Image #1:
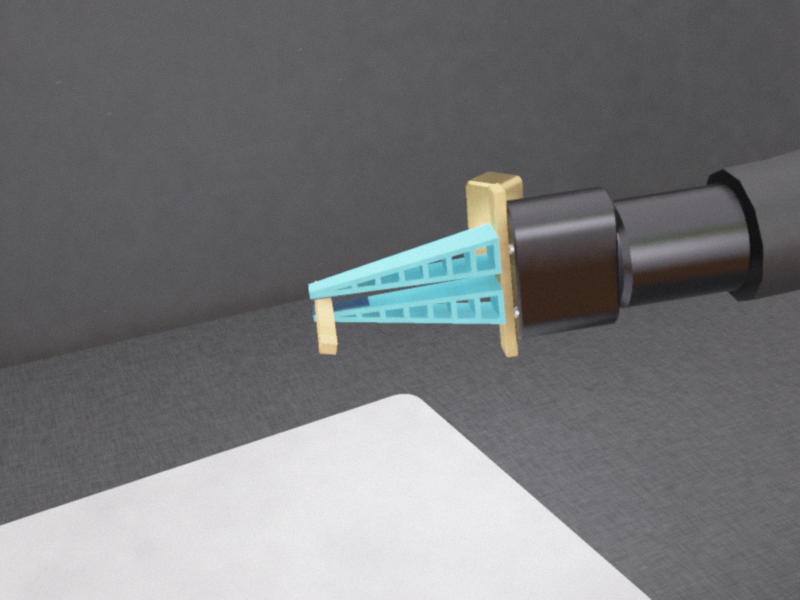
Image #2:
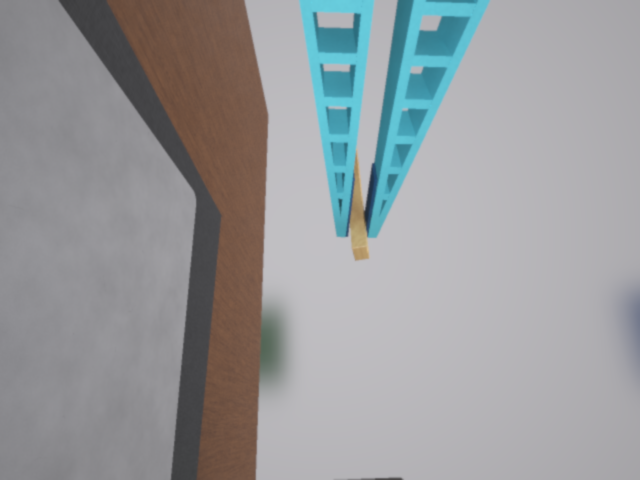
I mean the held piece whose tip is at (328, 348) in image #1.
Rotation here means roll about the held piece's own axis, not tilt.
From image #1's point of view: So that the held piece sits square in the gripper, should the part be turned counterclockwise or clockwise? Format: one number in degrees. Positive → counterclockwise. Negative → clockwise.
15

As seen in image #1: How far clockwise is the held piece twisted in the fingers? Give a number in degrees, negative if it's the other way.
15
